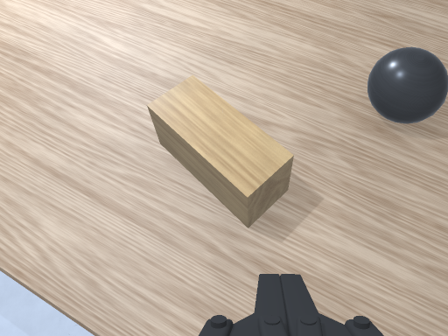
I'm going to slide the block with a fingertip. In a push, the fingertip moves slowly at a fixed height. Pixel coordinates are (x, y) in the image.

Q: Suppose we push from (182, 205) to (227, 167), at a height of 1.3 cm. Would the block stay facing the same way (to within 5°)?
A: No
